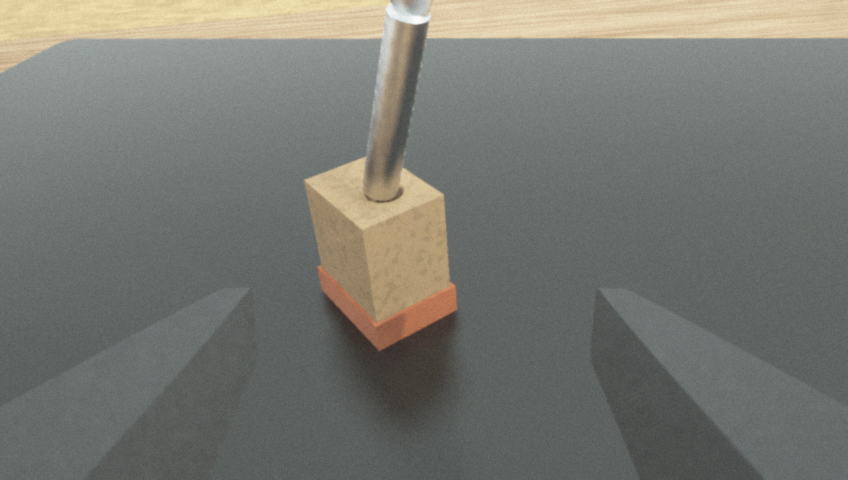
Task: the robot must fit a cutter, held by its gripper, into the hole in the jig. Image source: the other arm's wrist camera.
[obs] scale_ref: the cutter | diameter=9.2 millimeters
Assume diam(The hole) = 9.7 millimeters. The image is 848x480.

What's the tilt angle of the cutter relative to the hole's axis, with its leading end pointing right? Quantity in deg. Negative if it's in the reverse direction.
-12.9

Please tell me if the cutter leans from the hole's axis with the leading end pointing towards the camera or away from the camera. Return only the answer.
away

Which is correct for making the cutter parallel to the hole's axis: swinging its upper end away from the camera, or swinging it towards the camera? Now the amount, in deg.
10.1° away

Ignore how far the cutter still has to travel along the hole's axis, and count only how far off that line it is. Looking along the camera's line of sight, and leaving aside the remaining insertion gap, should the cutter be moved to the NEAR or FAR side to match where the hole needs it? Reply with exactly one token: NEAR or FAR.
FAR
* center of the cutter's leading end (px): (379, 191)
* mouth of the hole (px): (384, 192)
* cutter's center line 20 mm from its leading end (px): (390, 125)
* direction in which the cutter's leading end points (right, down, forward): [-0.17, 0.71, 0.68]
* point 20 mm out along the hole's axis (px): (374, 120)
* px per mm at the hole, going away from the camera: 2.0
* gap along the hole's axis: 1 mm
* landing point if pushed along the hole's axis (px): (380, 195)
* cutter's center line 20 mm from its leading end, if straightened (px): (369, 118)
